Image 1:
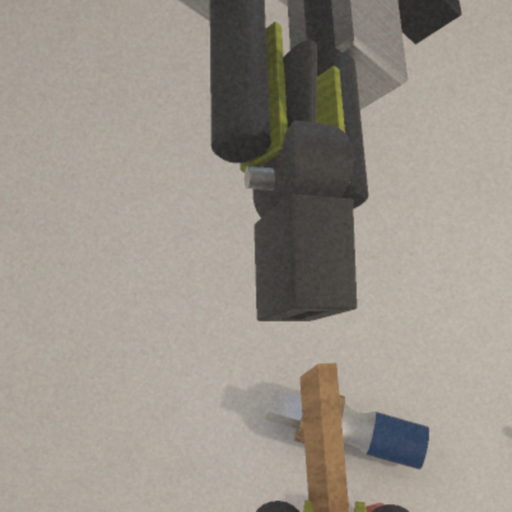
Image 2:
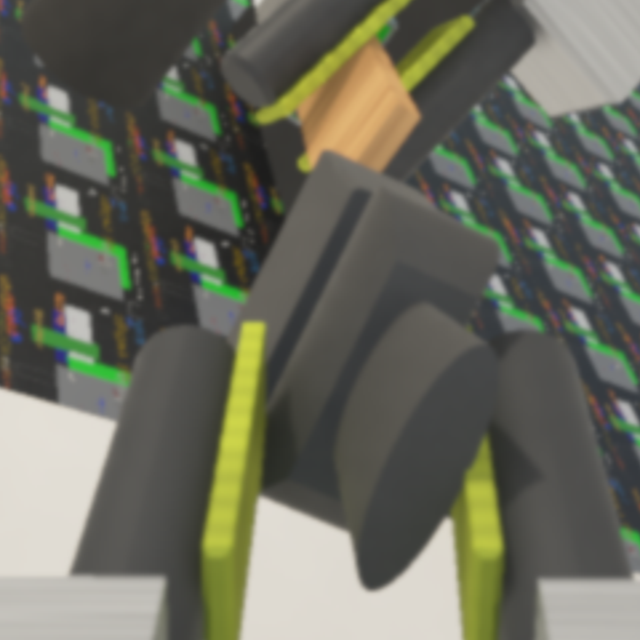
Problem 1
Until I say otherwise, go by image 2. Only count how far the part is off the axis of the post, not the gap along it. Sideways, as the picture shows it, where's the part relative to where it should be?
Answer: Too far left

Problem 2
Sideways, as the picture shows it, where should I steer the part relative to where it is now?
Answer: Further right

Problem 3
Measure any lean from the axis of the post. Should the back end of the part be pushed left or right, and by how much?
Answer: Left, 5.5°

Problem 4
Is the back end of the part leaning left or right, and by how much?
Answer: Right, 5.5°

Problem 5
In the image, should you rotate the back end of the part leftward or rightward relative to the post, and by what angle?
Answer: Leftward, 5.5°

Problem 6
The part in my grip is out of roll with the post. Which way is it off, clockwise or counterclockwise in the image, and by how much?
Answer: Counterclockwise, by 7.4°.

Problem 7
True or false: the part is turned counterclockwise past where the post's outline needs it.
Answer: True

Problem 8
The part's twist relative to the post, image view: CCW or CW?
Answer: CCW

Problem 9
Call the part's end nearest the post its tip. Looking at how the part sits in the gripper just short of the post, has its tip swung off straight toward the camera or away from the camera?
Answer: Its tip has swung 5.6° away from the camera.

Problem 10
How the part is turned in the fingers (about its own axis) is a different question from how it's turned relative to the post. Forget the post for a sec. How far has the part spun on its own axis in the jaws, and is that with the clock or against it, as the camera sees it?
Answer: 26.1 degrees with the clock

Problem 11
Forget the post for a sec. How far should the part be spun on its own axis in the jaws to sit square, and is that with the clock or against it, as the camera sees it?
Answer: 26.1 degrees against the clock

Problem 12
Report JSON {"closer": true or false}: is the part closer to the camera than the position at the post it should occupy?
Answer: {"closer": false}
